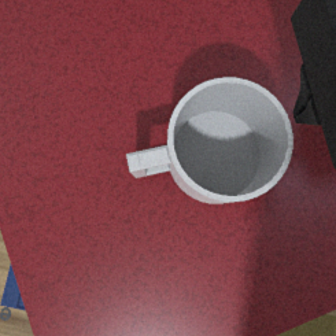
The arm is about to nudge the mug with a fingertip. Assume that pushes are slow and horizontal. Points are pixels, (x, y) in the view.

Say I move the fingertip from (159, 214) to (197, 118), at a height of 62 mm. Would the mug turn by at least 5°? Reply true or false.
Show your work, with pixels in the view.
In the view, it goes mostly up.
The center of mass is at (212, 150). Projected to the push's height, it's at (215, 147).
The push's line passes left of the center of mass.
Pushing up, left of the center of mass, turns it clockwise.
Answer: true
